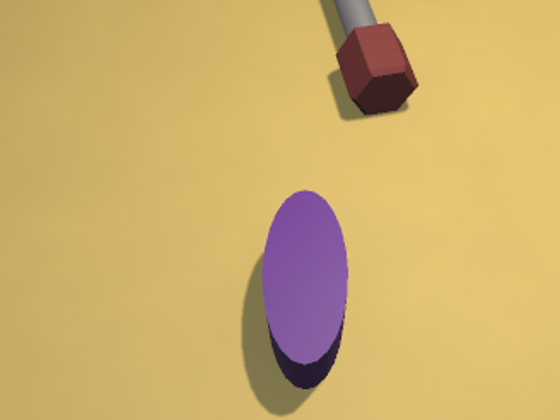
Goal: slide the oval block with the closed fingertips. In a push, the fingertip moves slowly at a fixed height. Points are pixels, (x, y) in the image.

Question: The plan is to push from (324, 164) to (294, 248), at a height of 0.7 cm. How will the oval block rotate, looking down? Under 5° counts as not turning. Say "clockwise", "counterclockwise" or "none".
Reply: counterclockwise
